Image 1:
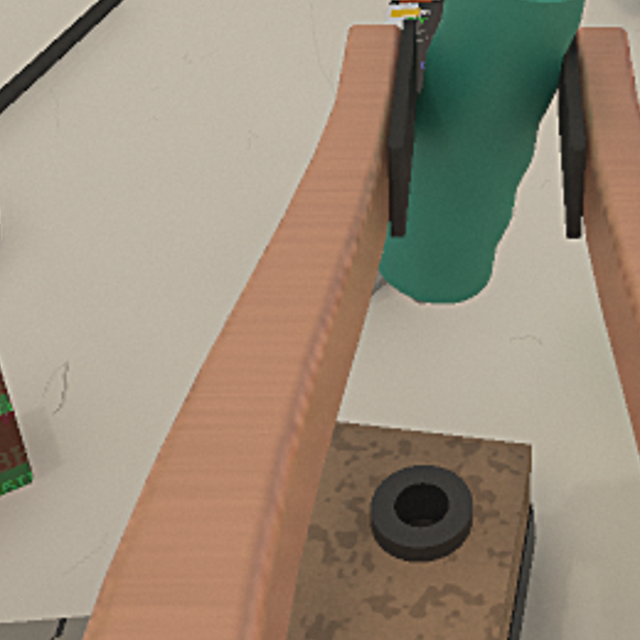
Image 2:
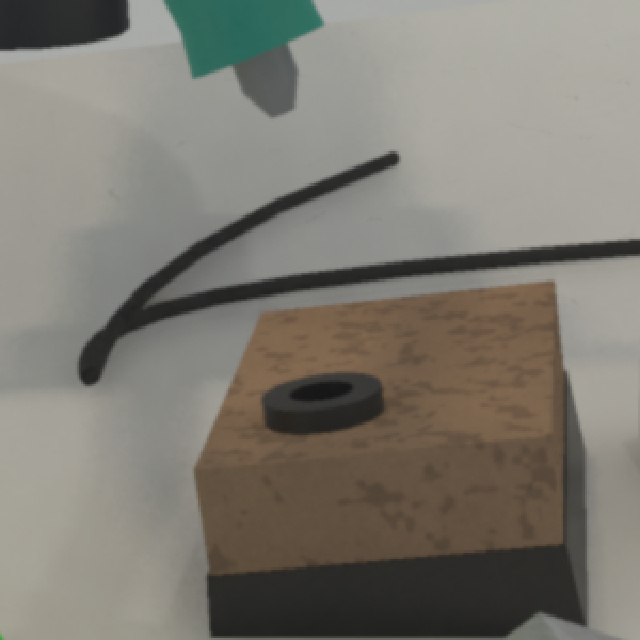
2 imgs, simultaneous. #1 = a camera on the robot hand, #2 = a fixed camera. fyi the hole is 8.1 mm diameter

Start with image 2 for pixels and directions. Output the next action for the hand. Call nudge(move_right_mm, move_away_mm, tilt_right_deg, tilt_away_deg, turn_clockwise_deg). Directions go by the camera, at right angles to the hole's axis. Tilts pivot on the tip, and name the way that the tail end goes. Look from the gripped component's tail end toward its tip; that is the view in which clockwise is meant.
nudge(-0.1, 4.6, 14, -6, 0)
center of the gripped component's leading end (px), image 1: x=420, y=295
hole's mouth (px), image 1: x=421, y=504
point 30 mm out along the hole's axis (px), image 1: x=419, y=349
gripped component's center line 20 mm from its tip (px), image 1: x=453, y=191
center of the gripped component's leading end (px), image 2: x=282, y=113
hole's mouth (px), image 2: x=321, y=391
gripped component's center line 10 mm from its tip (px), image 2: x=251, y=33
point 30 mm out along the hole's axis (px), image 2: x=287, y=153
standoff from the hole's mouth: 35.6 mm
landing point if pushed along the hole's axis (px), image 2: x=323, y=402
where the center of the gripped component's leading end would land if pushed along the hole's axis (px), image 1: x=423, y=479
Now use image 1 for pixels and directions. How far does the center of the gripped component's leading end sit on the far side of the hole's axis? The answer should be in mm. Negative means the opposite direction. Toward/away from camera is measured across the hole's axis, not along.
4.6
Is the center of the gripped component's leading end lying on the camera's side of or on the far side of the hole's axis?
far side
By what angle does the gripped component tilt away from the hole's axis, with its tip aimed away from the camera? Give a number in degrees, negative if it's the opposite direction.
7
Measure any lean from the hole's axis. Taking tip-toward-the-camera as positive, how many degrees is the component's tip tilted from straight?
-7 degrees
